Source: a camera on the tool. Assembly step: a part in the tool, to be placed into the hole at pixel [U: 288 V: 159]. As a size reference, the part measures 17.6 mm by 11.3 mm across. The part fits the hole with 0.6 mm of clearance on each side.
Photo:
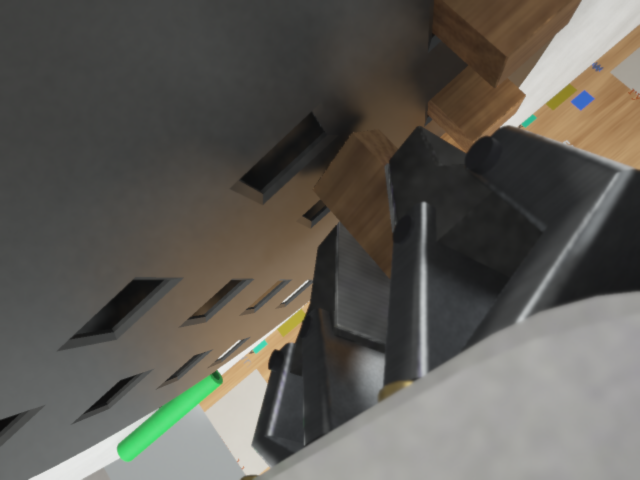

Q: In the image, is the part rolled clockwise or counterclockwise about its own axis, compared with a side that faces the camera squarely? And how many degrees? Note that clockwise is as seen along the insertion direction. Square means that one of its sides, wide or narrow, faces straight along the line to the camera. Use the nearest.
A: 29 degrees counterclockwise

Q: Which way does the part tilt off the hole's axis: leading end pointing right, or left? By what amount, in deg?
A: 0 degrees

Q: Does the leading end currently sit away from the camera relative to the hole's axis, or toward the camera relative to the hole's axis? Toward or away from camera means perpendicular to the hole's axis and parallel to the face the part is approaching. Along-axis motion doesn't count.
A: Away

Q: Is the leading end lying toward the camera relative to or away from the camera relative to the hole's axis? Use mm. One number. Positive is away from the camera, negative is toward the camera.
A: 17

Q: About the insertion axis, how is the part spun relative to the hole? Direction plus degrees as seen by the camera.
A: CCW 33°

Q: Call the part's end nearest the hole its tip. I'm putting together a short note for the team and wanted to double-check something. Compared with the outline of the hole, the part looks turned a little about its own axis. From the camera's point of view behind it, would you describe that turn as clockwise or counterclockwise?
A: Counterclockwise

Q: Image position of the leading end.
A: x=344, y=159

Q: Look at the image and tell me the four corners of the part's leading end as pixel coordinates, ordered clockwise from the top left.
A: x=351, y=131, x=378, y=128, x=338, y=181, x=311, y=189

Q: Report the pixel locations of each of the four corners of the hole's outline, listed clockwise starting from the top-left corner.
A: x=241, y=184, x=315, y=114, x=330, y=138, x=265, y=197

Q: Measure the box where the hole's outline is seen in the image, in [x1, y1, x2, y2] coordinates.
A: [241, 114, 330, 197]

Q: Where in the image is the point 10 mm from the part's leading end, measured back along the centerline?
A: x=372, y=189

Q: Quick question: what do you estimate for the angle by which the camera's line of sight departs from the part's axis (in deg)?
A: 70

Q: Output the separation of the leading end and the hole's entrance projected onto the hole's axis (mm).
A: 2

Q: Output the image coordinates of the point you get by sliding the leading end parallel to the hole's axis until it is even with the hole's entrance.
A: x=339, y=153
